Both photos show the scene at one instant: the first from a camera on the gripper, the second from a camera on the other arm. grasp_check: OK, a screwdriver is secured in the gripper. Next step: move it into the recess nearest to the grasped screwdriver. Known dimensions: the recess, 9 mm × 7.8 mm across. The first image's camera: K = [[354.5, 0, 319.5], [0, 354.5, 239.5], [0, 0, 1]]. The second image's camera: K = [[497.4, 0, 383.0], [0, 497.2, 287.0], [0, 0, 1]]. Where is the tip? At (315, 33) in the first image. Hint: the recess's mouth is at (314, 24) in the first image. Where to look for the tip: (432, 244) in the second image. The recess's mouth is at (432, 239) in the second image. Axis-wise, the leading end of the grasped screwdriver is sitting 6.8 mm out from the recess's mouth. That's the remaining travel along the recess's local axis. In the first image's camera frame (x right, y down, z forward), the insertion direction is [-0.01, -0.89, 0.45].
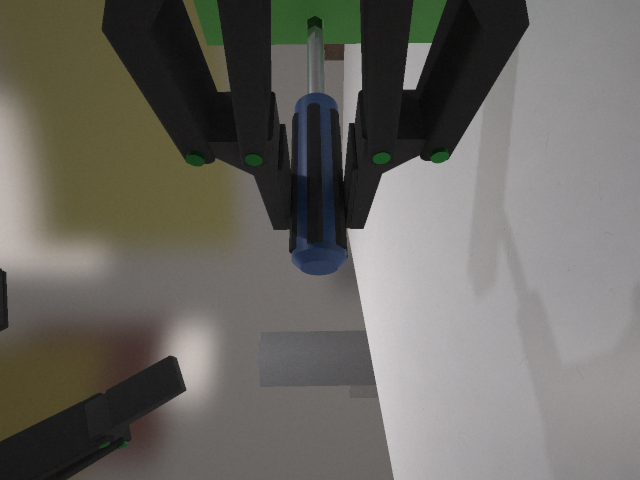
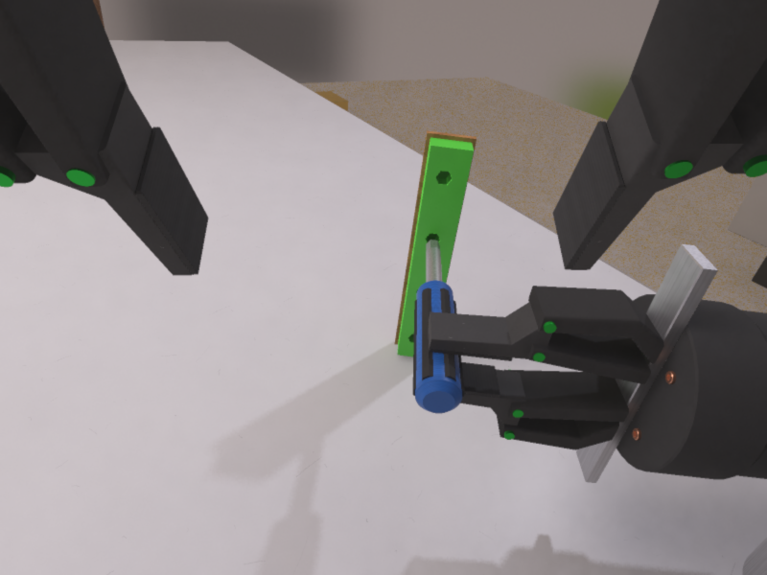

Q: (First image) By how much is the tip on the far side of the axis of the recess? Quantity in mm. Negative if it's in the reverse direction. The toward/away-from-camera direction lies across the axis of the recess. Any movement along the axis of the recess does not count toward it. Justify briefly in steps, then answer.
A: The first image: tip at (315, 33), recess at (314, 24)
The second image: tip at (432, 244), recess at (432, 239)
Let g be the gap along the axis, d the offset away from the first image's camera, and s the offset to the right in the first image
s ≈ 0.0 mm
In the first image it looks 3.6 mm out along the axis: 0.53 g + 0.85 d = 3.6
In the second image it looks 0.0 mm across the axis (right is positive): -0.98 d - 0.19 s = 0.0
Solving: g = 6.8 mm, d = 0.0 mm
So: 0.0

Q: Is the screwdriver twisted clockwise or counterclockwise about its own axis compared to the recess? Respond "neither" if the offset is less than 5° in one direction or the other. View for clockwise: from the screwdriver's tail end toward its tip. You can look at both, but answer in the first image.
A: neither

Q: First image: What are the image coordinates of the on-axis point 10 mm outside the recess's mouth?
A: (315, 37)

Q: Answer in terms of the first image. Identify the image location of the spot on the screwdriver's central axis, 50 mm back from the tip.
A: (316, 105)

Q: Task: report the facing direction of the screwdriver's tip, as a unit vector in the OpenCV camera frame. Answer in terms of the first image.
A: [-0.02, -0.89, 0.46]

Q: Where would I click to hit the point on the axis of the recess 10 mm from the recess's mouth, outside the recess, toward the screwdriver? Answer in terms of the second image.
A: (433, 247)

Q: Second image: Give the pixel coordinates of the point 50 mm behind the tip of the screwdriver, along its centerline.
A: (434, 292)

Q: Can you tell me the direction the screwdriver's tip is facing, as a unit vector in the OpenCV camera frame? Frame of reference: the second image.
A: [0.06, -0.56, 0.83]

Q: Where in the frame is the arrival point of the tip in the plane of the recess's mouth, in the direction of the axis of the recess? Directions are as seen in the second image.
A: (432, 239)

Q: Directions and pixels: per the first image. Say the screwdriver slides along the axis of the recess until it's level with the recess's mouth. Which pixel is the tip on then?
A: (315, 24)

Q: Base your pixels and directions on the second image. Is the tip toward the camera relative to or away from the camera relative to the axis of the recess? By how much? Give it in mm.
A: 0.0 mm
